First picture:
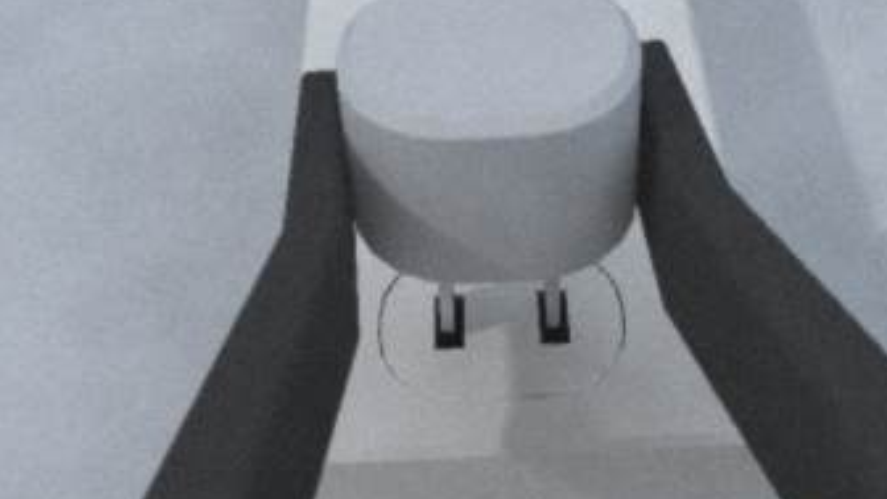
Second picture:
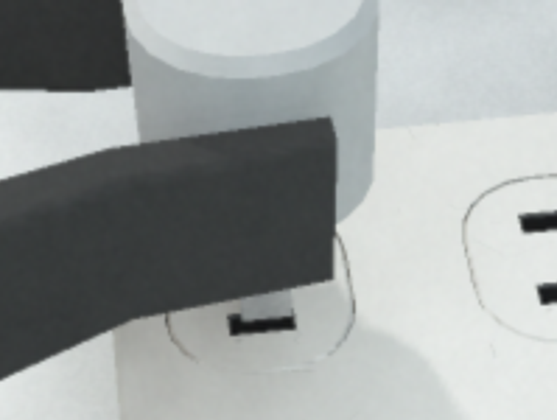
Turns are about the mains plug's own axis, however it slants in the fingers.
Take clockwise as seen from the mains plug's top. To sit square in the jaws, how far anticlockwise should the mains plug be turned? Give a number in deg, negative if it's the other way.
4

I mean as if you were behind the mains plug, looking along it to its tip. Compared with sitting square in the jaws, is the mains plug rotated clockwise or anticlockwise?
Clockwise

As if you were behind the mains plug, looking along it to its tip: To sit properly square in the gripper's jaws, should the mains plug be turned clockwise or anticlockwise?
Anticlockwise

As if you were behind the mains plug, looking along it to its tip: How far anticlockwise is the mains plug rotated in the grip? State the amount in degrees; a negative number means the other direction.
-4
